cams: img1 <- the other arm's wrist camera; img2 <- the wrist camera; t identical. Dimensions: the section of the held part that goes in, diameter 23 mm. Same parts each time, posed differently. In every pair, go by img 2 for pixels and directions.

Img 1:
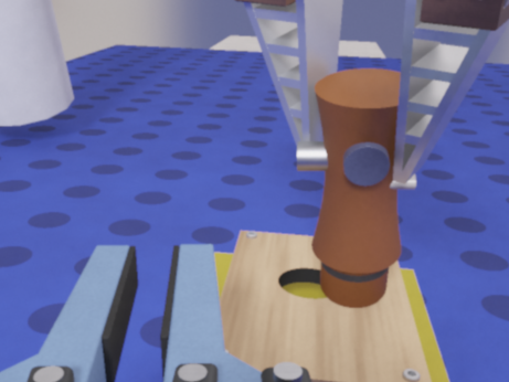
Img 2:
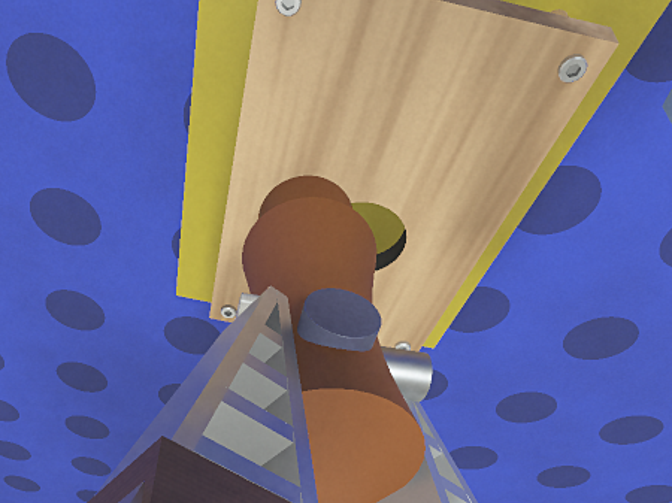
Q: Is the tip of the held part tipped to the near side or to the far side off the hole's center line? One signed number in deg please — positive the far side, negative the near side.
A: +10
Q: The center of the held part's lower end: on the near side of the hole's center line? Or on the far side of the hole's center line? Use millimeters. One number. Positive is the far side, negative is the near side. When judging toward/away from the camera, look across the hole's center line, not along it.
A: -8
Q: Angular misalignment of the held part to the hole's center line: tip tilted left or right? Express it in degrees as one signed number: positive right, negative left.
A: -6
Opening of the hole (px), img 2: (359, 240)

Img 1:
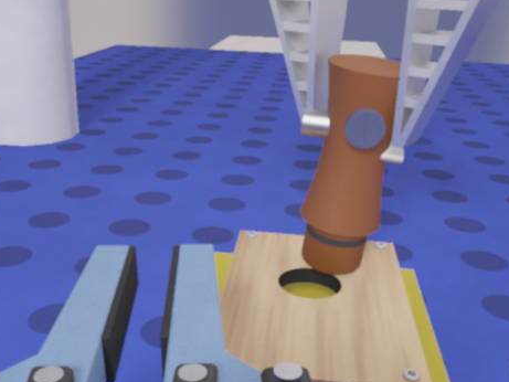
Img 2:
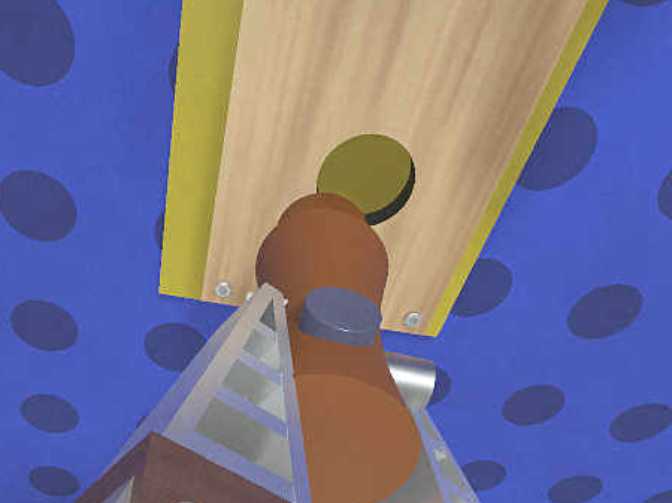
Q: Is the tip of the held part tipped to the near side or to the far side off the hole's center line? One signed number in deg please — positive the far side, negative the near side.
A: +6
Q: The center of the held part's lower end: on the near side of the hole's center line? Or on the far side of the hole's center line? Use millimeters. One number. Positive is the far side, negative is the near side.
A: +9
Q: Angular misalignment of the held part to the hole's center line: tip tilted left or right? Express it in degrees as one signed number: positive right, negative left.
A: +3
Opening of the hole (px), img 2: (365, 183)
